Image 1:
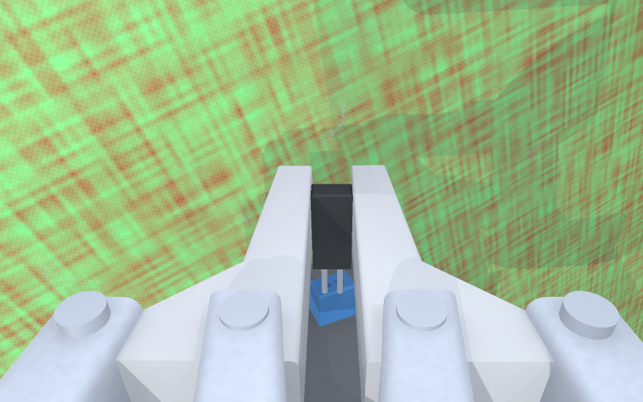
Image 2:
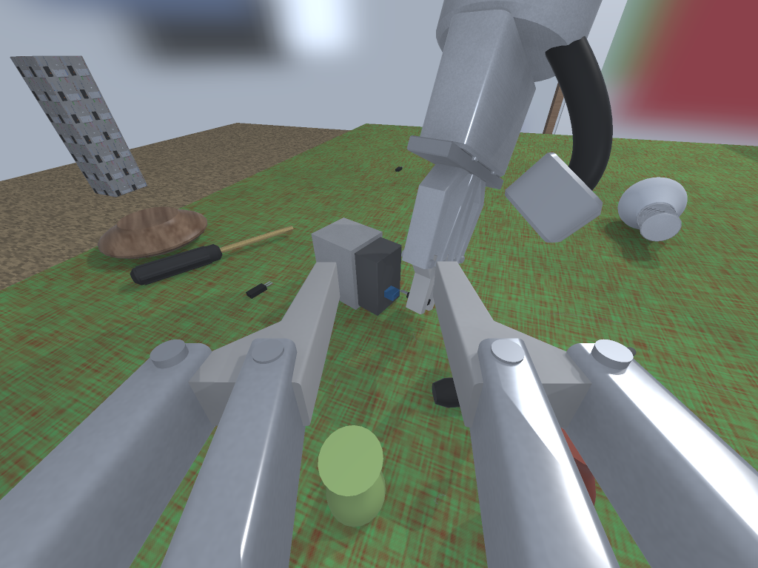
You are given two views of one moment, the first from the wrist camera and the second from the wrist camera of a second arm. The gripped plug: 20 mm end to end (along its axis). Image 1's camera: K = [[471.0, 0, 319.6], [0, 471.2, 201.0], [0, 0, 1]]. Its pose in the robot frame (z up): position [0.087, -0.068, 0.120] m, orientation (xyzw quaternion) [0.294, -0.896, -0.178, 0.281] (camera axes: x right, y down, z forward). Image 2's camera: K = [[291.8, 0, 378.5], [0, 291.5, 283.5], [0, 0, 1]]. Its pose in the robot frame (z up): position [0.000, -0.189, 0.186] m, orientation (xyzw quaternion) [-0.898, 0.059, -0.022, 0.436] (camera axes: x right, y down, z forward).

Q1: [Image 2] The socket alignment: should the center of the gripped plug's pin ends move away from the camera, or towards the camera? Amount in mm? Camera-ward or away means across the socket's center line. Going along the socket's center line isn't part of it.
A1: 2 mm away
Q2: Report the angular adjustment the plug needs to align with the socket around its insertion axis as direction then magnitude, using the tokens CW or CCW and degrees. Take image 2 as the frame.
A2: CCW 25
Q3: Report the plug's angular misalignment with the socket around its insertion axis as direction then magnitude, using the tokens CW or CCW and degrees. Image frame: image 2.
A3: CW 25
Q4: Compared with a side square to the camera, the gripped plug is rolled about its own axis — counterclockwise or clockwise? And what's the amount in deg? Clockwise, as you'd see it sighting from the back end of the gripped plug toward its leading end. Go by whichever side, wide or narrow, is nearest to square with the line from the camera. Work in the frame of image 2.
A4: Hard to tell from this view: somewhere between 48 degrees clockwise and 36 degrees counterclockwise. I'd look again from closer, or from another side.
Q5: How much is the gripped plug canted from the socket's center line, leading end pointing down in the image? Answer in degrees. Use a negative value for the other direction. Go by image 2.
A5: 0
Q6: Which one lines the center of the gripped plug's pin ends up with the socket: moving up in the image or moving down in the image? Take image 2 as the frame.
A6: Down
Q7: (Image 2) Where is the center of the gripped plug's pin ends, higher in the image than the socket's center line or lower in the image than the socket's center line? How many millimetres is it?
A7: 4 mm higher
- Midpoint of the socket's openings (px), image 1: (332, 282)
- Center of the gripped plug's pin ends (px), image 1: (332, 291)
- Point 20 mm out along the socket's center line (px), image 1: (332, 186)
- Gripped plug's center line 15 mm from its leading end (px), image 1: (331, 218)
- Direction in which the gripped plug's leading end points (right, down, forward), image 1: [0.02, 0.84, 0.53]
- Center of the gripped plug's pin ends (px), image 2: (401, 290)
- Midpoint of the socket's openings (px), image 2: (396, 295)
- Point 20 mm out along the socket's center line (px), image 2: (422, 308)
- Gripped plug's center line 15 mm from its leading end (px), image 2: (420, 299)
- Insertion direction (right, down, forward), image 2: [-0.78, -0.38, 0.50]
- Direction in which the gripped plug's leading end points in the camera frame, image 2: [-0.78, -0.38, 0.50]
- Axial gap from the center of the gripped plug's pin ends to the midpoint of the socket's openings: 2 mm
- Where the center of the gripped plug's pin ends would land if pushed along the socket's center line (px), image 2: (398, 289)
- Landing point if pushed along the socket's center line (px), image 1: (332, 300)
